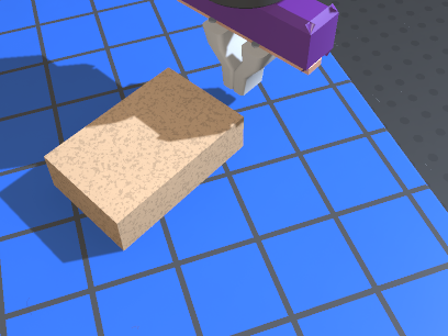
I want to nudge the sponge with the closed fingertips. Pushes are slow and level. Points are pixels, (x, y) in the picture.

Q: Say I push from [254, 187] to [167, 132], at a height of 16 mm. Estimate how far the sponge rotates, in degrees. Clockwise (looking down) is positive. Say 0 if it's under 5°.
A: -23
